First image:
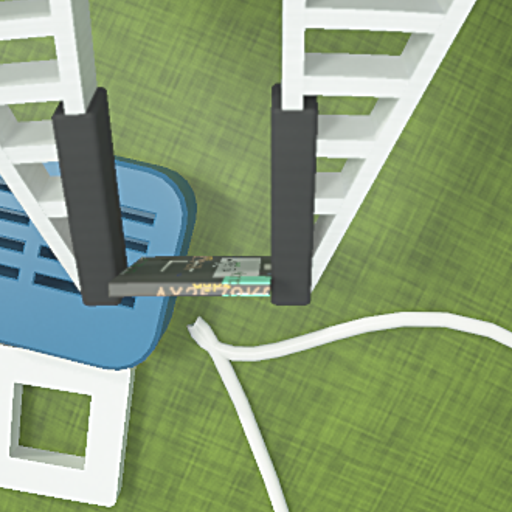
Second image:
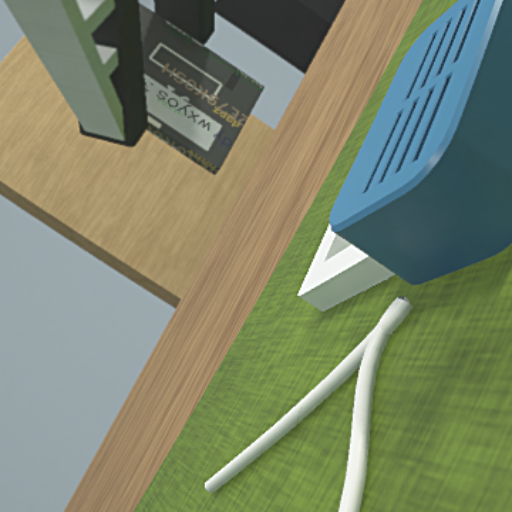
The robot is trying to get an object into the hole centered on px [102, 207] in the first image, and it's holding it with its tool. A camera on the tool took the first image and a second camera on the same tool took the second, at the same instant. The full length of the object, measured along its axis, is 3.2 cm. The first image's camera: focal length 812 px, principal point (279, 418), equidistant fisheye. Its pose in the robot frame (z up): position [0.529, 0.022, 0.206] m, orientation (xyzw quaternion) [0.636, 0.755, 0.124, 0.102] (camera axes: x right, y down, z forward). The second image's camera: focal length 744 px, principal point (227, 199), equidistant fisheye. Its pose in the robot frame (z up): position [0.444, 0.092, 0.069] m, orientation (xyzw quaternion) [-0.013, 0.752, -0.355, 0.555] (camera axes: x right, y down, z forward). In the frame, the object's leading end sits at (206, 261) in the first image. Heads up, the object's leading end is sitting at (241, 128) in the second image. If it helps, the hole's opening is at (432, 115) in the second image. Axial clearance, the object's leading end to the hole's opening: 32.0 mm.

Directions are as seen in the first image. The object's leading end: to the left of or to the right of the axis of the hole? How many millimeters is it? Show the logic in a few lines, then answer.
Leading end at (206, 261), hole at (102, 207)
Gap along the axis ≈ 32.0 mm
Pushed straight in, it lands at (218, 243)
Its miss has a component of 115.4 px to the right
Scale that way ≈ 4.41 px/mm
Offset = 115.4 / 4.41 = 26.2 mm
Final answer: right, 26.2 mm

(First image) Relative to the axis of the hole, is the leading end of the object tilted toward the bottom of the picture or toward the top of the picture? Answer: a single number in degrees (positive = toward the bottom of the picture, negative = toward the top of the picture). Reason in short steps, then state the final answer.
Leading end at (206, 261)
30 mm back along its center line: (189, 287)
If it were straight, that would be at (189, 287)
The difference has a component of 0.0 px toward the bottom of the picture
At about 6.59 px/mm, that's 0.0 / 6.59 = 0.0 mm
Its back end leans asin(0.0 / 30) = 0° that way
Final answer: 0

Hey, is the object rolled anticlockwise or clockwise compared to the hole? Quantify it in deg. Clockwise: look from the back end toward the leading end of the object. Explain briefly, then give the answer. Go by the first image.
Across its leading end, its midline runs from (142, 261) to (271, 261)
Matched to the hole, that would run from (144, 245) to (269, 277)
So it's rolled about 15° anticlockwise
Final answer: anticlockwise, 15 deg

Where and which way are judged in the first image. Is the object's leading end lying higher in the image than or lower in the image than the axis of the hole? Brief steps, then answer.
Leading end at (206, 261), hole at (102, 207)
Gap along the axis ≈ 32.0 mm
Pushed straight in, it lands at (218, 243)
Its miss has a component of 38.5 px toward the bottom of the picture
Scale that way ≈ 4.41 px/mm
Offset = 38.5 / 4.41 = 8.7 mm
Final answer: lower

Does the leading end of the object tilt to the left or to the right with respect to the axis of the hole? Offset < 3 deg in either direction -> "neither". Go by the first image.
neither
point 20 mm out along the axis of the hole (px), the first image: (81, 214)
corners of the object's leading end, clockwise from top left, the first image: (142, 256), (271, 255), (271, 267), (142, 267)
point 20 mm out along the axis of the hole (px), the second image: (354, 58)
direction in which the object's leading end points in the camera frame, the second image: [0.83, 0.55, 0.13]
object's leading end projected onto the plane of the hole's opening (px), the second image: (382, 225)

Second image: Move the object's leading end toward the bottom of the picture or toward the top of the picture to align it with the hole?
up

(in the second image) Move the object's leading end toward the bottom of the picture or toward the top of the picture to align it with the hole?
up

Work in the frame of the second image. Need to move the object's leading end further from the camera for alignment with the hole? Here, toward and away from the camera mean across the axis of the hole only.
yes

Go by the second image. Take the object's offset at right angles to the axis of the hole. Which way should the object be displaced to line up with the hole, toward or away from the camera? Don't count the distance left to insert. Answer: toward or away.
away
